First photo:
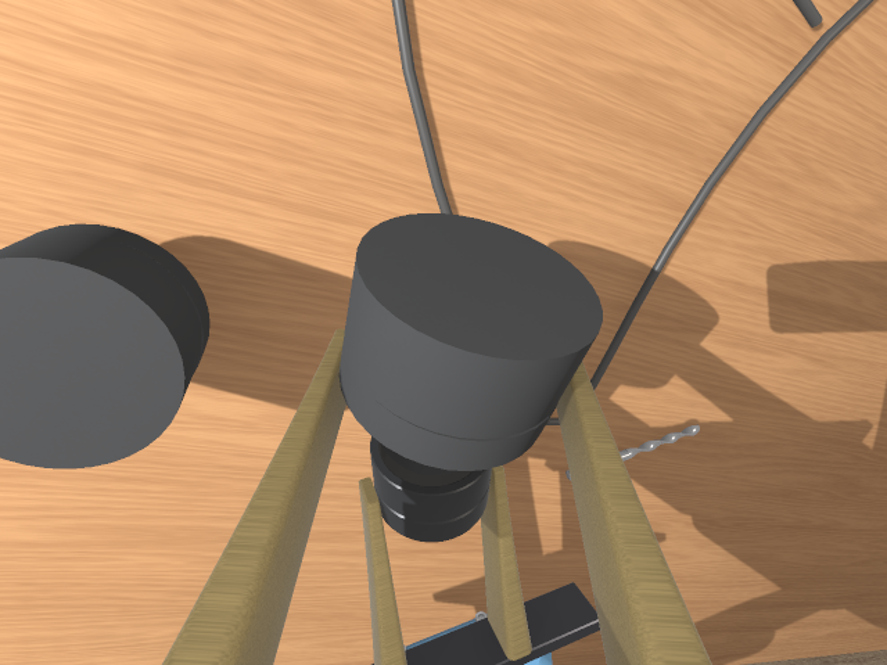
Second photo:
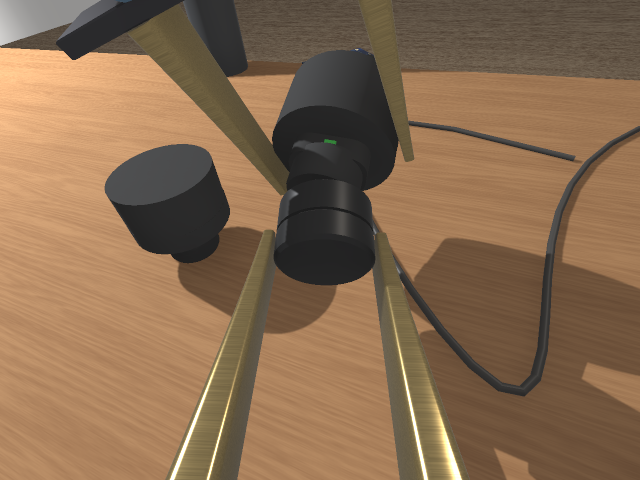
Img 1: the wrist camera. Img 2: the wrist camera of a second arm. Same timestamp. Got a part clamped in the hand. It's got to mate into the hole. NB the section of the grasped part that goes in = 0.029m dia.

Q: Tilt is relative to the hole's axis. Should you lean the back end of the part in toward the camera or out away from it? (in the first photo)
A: away
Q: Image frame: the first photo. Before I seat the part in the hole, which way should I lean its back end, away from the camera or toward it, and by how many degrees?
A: Away from the camera, by 2 degrees.
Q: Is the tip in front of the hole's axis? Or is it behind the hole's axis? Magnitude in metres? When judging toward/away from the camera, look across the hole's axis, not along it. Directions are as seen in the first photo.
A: in front, 0.002 m
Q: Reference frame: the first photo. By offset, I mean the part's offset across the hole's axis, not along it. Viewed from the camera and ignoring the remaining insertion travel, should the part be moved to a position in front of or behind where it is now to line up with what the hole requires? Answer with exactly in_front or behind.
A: behind
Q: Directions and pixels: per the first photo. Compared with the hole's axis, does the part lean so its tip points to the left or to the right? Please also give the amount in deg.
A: left, 13°
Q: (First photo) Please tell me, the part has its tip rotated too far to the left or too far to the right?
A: Too far to the left.
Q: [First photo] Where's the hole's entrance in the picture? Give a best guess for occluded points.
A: (432, 440)
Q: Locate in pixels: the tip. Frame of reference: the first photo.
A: (427, 431)
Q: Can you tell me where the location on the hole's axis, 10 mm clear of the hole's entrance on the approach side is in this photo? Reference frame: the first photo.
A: (432, 416)
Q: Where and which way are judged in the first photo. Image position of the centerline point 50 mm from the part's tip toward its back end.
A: (479, 283)
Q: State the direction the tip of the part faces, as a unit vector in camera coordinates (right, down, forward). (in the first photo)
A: [-0.24, 0.75, 0.61]
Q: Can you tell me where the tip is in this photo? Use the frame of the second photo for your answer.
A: (321, 196)
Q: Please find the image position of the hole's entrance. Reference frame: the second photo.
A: (325, 210)
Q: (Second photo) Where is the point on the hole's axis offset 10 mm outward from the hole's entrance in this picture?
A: (326, 190)
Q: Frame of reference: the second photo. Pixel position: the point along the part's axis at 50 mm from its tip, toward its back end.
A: (345, 106)
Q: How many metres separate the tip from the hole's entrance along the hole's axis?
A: 0.006 m
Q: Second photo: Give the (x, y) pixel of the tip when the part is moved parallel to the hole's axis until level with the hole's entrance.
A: (320, 208)
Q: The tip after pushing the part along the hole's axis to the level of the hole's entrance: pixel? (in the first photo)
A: (427, 445)
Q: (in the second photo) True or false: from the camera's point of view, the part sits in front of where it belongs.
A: True
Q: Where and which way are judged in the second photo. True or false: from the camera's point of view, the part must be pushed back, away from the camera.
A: True
